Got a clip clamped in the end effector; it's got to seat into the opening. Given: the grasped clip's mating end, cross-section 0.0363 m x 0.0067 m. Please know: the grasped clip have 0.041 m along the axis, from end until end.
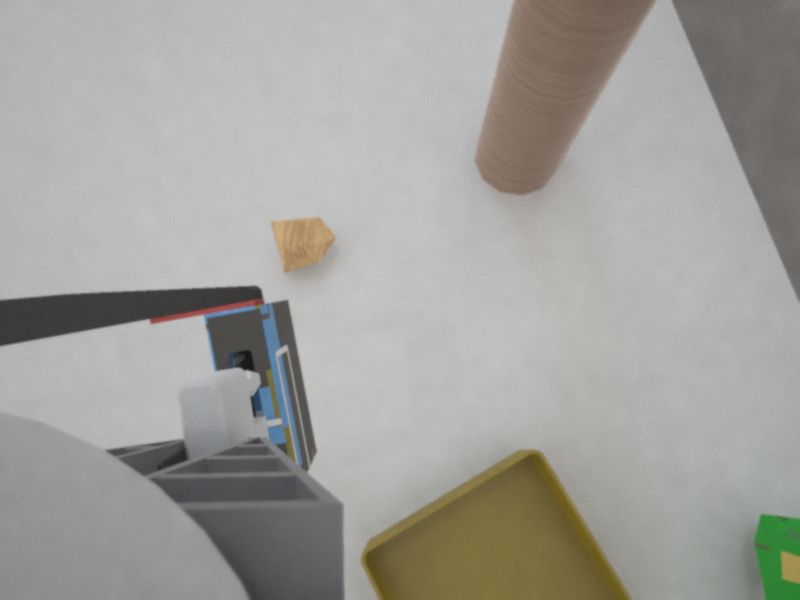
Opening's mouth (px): (250, 410)
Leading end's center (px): (256, 429)
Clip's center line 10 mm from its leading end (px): (247, 438)
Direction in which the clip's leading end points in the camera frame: [-0.02, 0.01, 1.00]
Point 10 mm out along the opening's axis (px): (240, 419)
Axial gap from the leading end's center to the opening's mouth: 7.6 mm
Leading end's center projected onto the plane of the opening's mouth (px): (263, 422)
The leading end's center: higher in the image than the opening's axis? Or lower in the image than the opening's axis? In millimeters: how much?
Lower, 3.7 mm
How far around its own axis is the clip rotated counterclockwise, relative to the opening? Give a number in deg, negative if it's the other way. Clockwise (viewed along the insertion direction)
-1
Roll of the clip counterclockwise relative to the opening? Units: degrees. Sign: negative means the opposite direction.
-1
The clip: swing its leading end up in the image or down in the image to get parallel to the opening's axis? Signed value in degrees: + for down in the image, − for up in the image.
-2
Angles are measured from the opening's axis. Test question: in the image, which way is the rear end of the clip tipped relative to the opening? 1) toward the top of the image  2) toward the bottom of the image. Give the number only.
1
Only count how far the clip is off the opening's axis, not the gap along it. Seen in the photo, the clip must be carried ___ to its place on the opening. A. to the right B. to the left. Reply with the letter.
B
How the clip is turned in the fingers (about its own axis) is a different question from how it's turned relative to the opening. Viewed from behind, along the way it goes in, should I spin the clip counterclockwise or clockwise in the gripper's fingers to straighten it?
clockwise
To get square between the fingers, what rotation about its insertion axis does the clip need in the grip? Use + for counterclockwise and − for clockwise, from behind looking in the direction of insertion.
-8°
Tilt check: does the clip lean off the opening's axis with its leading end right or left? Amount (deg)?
0°
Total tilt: 3°
